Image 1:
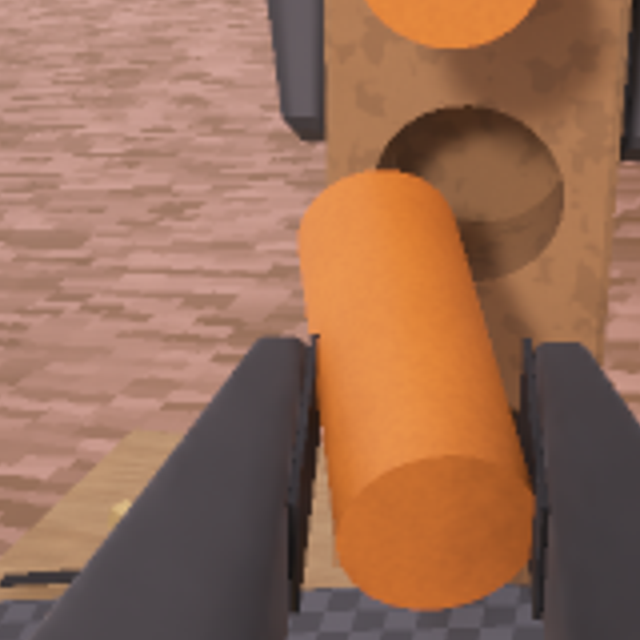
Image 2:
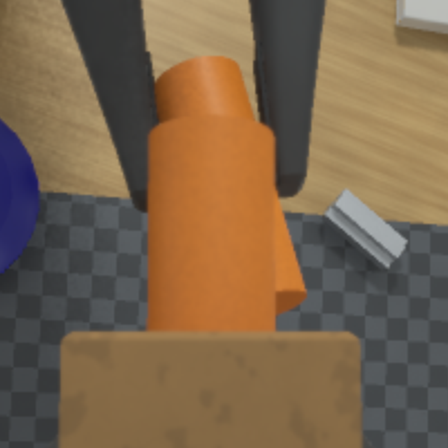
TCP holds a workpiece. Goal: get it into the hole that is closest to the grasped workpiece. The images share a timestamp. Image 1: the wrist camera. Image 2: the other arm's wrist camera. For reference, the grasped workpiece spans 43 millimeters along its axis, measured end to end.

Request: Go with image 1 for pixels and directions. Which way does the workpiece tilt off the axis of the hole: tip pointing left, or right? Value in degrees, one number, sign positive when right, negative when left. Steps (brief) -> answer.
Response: Tip at [377, 239]
30 mm back along its center line: [417, 431]
If it were straight, that would be at [327, 400]
The difference has a component of 95.3 px right
At about 11.85 px/mm, that's 95.3 / 11.85 = 8.0 mm
Its back end leans asin(8.0 / 30) = 15° that way, so its tip points left
Answer: -15

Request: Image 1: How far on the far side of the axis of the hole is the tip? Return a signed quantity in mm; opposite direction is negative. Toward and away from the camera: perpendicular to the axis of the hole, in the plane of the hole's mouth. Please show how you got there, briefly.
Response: Image 1: tip at [377, 239], hole at [467, 195]
Image 2: tip at [259, 308], hole at [211, 377]
Let g be the gap along the axis, d the offset away from image 1's camera, and s the offset to the right in image 1
s ≈ -7.9 mm
In image 1 it looks 6.2 mm out along the axis: 0.43 g + 0.9 d + 0.05 s = 6.2
In image 2 it looks 11.5 mm out along the axis: 1.0 g - 0.09 d - 0.02 s = 11.5
Solving: g = 11.5 mm, d = 1.8 mm
Answer: 1.8

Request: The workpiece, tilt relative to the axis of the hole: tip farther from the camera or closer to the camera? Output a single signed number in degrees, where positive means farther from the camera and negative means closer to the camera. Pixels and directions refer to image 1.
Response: -3

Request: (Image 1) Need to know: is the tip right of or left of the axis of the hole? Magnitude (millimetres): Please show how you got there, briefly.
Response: Tip at [377, 239], hole at [467, 195]
Gap along the axis ≈ 11.5 mm
Pushed straight in, it lands at [392, 191]
Its miss has a component of 73.7 px left
Scale that way ≈ 9.36 px/mm
Offset = 73.7 / 9.36 = 7.9 mm
Answer: 7.9 mm left

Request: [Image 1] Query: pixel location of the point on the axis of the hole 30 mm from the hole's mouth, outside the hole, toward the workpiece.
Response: [437, 337]

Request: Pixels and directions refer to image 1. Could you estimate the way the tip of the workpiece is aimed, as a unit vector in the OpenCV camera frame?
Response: [-0.11, -0.54, 0.83]

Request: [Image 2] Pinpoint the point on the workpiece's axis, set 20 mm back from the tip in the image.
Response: [229, 199]

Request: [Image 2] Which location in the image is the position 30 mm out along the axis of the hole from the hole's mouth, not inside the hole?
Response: [211, 199]

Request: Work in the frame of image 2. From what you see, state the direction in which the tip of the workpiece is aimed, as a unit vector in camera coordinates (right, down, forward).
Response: [0.25, 0.94, -0.21]

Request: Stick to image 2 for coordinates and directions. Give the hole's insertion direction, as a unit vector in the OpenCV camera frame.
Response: [0.00, 0.99, -0.11]

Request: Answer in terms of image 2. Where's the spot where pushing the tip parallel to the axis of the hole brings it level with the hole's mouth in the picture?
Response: [260, 377]

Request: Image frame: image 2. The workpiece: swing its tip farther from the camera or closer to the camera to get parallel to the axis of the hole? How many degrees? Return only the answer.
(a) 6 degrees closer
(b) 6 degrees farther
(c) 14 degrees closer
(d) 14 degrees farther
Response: b

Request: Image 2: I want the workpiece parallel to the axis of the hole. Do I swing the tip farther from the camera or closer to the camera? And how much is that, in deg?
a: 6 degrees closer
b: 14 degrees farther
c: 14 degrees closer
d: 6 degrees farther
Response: d
